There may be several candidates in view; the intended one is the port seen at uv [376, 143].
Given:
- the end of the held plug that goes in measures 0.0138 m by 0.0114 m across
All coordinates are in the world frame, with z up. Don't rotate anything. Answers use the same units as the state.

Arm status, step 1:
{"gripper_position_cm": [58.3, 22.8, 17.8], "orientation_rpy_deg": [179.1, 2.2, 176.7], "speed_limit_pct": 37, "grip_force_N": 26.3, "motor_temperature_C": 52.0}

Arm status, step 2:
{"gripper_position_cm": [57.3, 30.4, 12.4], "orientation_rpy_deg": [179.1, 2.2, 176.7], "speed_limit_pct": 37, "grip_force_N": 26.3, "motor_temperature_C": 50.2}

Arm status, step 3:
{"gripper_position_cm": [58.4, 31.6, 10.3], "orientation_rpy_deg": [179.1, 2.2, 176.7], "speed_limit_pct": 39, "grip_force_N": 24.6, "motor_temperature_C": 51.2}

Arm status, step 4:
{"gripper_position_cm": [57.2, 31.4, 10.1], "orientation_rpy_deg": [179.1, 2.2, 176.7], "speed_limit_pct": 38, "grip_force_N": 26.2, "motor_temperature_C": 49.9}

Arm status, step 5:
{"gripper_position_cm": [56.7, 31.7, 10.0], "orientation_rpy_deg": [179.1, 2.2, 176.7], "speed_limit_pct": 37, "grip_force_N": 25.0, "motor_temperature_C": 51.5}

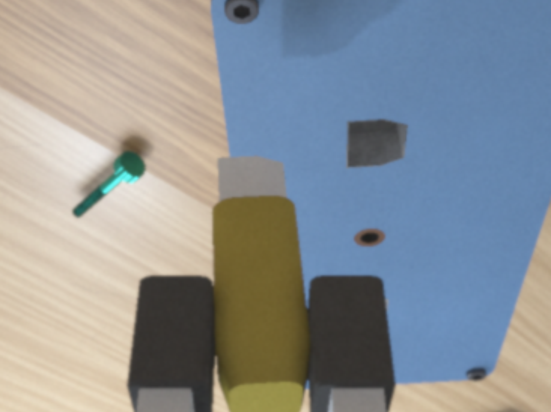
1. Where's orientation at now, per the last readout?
[179.1, 2.2, 176.7]
